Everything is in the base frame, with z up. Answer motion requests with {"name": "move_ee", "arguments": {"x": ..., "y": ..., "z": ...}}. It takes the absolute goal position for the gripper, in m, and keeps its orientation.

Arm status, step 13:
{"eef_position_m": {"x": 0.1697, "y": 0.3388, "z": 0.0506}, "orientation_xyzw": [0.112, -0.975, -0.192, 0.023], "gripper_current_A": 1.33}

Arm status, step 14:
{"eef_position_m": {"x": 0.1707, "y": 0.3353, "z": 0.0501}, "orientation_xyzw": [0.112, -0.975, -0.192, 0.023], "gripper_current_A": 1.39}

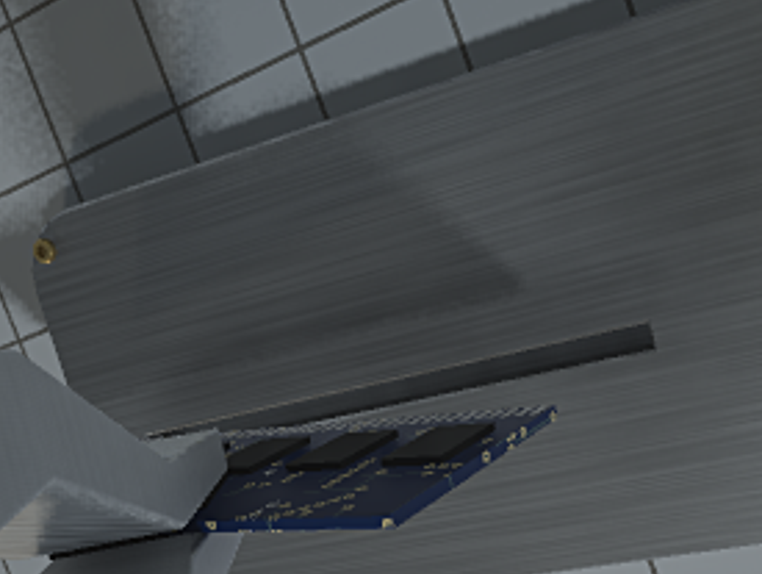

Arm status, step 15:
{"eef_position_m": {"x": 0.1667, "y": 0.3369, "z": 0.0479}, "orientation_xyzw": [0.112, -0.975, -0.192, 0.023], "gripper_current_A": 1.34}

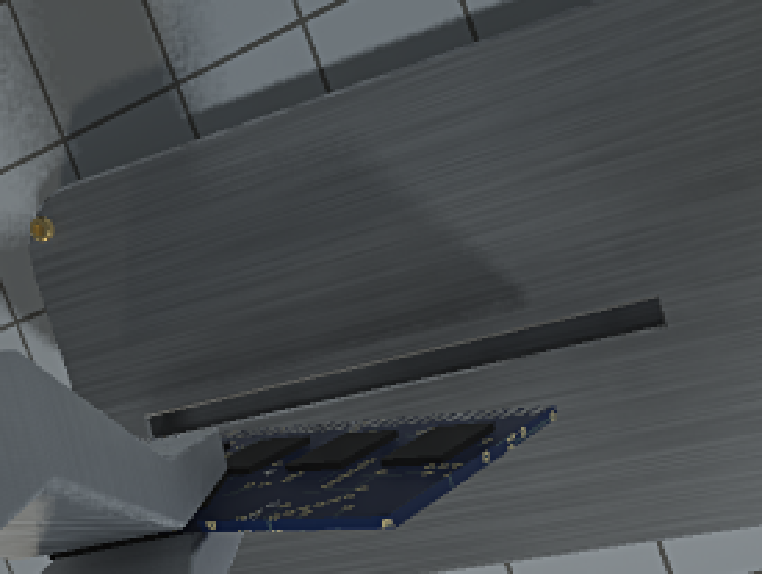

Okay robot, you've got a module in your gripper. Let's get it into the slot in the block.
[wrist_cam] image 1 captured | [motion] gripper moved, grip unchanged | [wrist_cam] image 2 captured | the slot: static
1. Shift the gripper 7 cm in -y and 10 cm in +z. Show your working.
Now at {"x": 0.1667, "y": 0.3369, "z": 0.0479}
Move by {"x": 0.0000, "y": -0.0700, "z": 0.1000}
x: 0.1667 + 0.0000 = 0.1667
y: 0.3369 - 0.0700 = 0.2669
z: 0.0479 + 0.1000 = 0.1479
Answer: {"name": "move_ee", "arguments": {"x": 0.1667, "y": 0.2669, "z": 0.1479}}
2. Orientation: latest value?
[0.112, -0.975, -0.192, 0.023]
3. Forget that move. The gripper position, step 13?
{"x": 0.1697, "y": 0.3388, "z": 0.0506}
